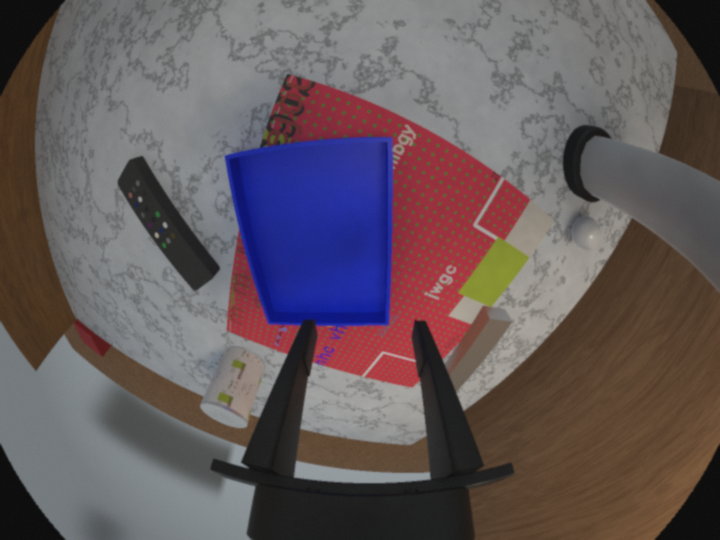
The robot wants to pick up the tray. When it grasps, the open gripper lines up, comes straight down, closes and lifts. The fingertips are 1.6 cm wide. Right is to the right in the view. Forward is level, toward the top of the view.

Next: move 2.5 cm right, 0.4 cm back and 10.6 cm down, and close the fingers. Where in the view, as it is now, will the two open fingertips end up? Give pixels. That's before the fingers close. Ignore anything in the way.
(360, 253) and (421, 254)

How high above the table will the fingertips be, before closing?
1.1 cm

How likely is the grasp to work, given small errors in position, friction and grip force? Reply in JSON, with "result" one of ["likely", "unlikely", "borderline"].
{"result": "likely"}

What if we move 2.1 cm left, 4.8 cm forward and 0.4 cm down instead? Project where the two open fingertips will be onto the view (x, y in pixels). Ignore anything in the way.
(272, 258) and (384, 258)

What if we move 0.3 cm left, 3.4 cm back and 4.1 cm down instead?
(324, 321) and (396, 322)

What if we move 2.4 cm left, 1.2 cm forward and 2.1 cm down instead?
(284, 291) and (374, 292)

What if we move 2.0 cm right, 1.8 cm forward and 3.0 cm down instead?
(349, 279) and (437, 279)
